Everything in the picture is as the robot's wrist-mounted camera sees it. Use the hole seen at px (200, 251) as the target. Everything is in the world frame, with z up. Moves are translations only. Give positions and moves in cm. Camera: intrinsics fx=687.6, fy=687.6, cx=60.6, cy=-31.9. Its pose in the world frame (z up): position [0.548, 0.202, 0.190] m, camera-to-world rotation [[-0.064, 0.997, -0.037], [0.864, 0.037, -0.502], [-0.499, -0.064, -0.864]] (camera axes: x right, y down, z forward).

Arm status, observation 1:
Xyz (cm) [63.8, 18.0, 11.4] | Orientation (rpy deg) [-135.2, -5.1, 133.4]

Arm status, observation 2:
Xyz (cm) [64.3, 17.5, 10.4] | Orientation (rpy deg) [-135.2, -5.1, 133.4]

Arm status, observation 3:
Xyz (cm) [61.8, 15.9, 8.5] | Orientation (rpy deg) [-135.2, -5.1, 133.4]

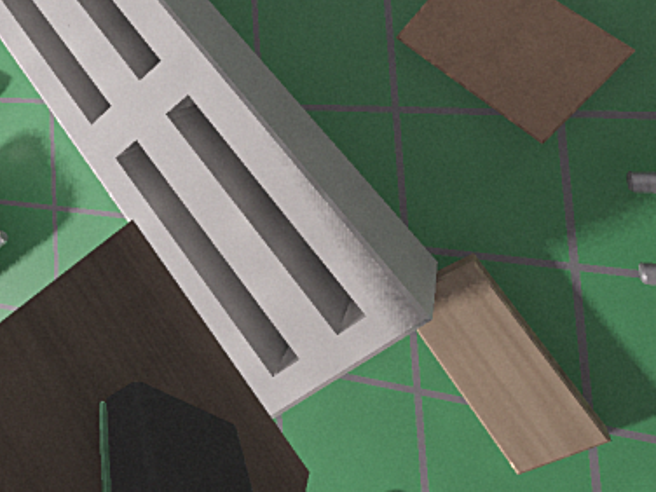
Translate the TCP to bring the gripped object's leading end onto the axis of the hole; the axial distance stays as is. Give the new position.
[60.5, 15.2, 8.5]
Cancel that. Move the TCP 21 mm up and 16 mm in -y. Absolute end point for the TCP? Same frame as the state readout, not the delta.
[61.8, 14.3, 10.6]
